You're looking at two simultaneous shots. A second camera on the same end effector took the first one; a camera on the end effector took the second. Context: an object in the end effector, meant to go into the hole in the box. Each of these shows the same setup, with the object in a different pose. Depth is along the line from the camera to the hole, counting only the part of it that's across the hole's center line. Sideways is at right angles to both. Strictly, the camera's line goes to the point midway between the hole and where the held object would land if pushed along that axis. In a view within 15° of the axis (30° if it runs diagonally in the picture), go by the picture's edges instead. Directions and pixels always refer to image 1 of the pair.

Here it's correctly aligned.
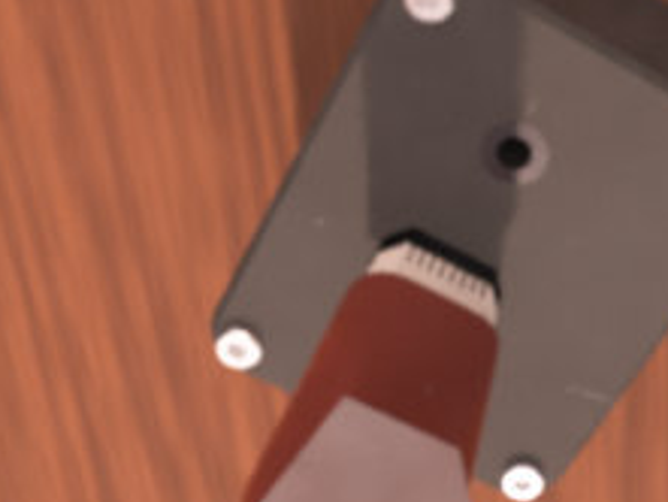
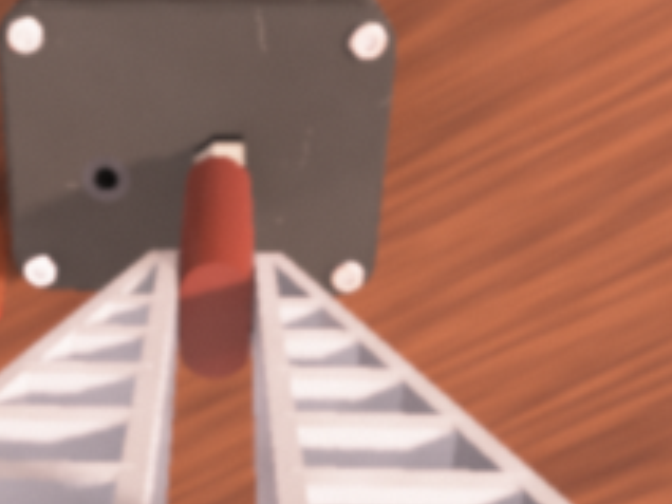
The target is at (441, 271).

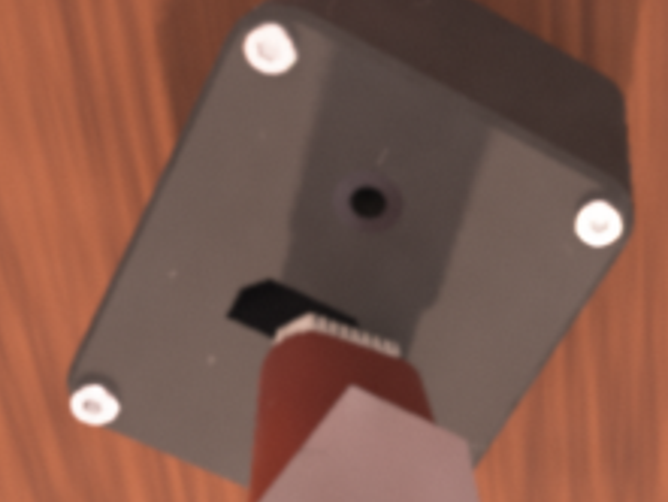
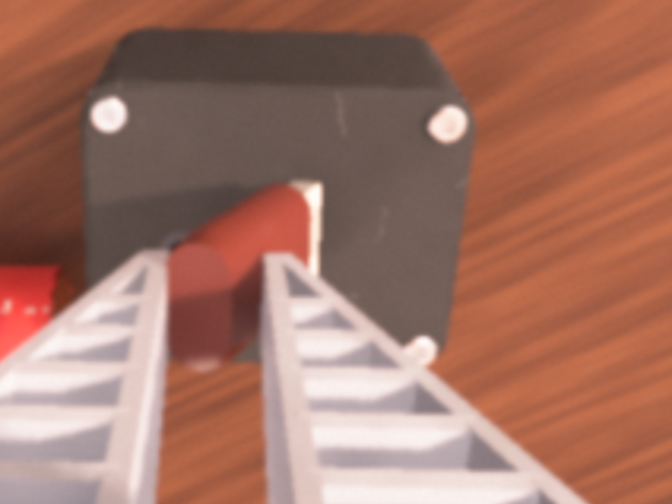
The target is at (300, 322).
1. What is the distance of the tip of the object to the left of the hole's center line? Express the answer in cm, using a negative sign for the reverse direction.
-0.67

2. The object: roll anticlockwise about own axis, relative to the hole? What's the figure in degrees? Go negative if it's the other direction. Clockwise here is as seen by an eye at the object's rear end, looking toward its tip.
2

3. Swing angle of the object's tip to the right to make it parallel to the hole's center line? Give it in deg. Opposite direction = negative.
10

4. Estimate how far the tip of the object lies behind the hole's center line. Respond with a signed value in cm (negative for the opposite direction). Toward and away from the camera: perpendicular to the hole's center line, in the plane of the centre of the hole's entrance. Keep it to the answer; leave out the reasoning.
0.05

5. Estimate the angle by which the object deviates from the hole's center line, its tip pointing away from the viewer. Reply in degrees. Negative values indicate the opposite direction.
18
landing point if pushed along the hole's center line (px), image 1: (346, 344)

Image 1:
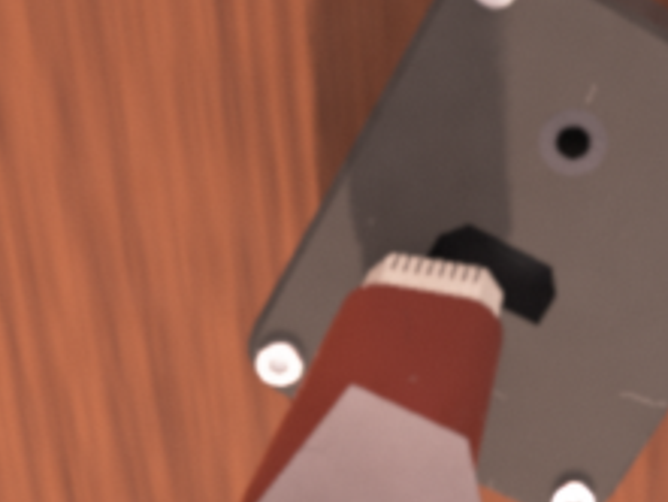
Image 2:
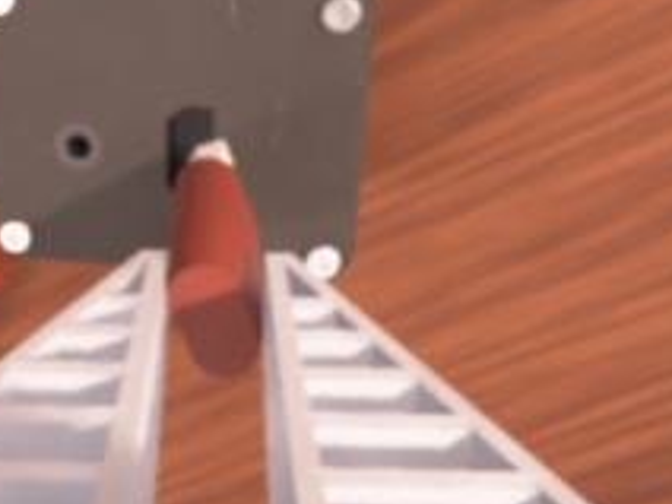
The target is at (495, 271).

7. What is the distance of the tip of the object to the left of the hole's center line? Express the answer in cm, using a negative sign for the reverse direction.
0.72

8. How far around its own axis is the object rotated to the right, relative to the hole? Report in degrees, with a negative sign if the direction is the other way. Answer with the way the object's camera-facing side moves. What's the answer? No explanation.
-21

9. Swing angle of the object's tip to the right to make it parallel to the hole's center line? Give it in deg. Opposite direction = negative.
-3

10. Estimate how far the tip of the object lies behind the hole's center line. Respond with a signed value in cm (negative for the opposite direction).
0.33

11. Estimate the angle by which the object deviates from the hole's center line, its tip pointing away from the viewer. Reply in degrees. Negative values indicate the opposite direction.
-8
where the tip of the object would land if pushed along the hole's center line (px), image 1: (436, 283)

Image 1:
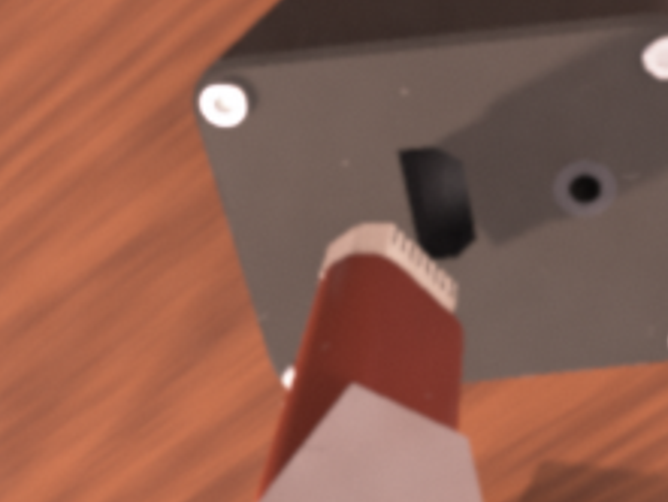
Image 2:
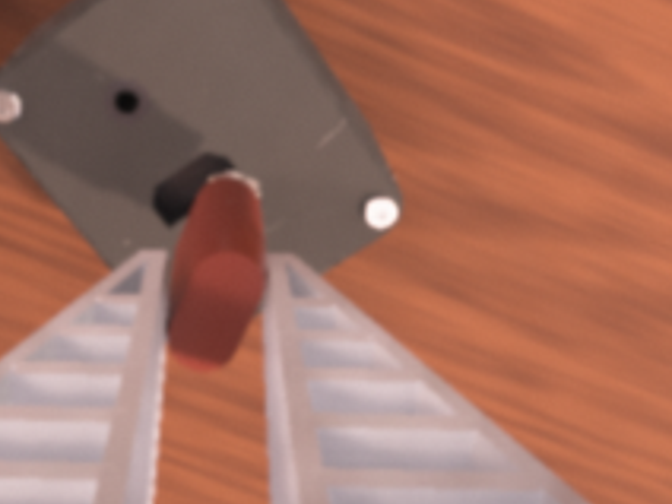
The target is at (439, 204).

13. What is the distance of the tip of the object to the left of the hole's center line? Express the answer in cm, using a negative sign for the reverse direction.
0.22

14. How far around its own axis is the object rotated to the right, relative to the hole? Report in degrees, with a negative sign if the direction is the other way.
-31

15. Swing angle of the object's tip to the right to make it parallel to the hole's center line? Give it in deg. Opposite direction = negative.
5

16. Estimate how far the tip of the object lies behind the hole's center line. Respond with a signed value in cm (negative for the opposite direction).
0.45

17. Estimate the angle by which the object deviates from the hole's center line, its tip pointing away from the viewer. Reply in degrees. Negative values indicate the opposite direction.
-1
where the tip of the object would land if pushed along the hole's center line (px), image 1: (415, 226)

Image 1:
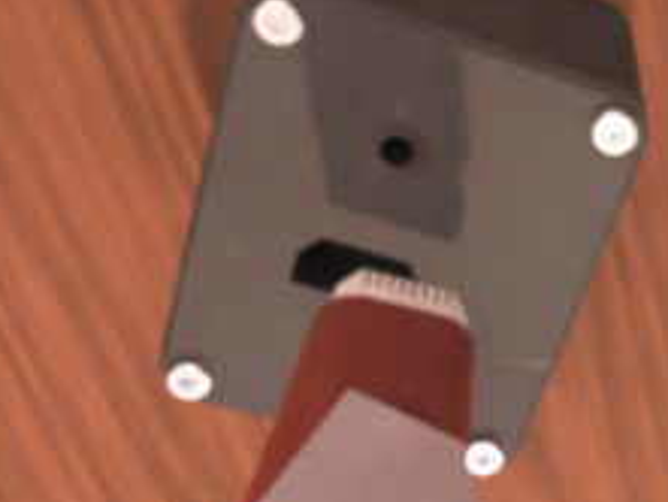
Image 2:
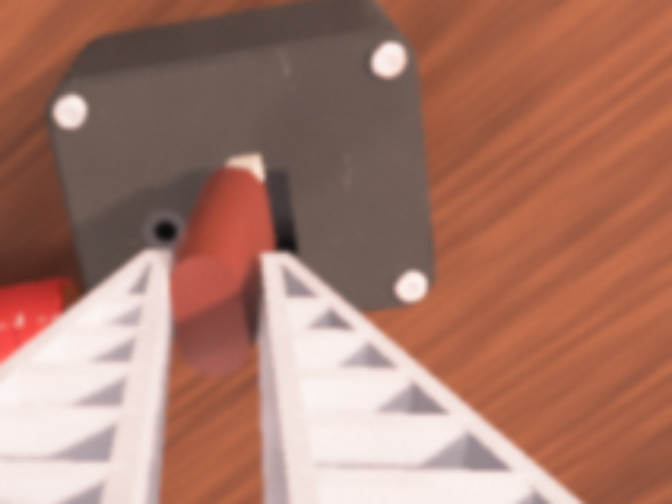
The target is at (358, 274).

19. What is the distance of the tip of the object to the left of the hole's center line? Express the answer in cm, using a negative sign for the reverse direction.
-0.69

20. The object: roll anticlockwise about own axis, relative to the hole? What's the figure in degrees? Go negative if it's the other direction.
1

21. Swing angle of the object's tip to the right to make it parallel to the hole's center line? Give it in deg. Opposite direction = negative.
2

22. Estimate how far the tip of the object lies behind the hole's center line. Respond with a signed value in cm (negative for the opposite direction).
-0.42

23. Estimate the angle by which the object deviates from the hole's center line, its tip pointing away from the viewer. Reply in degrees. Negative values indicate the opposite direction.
6
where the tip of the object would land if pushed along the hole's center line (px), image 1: (413, 265)
